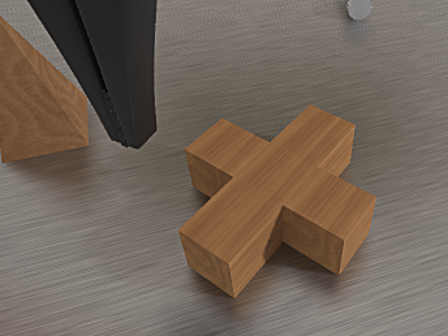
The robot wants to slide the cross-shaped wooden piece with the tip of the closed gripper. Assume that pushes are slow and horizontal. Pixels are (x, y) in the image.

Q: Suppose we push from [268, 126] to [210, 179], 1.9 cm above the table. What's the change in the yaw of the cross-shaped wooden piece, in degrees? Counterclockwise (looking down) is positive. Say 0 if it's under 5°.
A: 35
